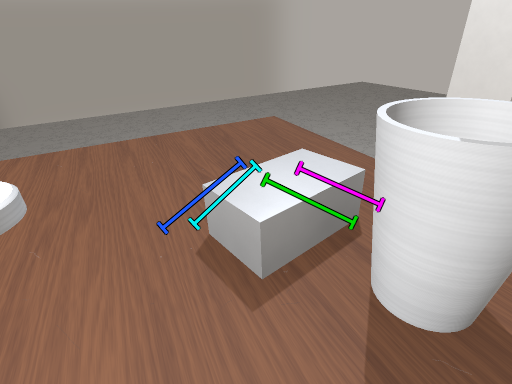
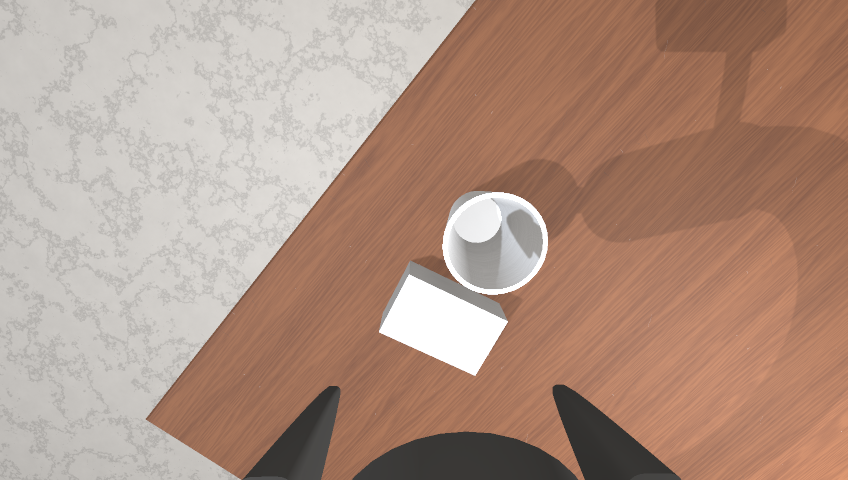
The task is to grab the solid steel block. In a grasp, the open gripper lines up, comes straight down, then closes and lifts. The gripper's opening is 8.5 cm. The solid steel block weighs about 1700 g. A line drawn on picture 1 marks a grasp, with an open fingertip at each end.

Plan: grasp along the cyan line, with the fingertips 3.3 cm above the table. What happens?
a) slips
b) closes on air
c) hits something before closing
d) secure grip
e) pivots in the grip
a
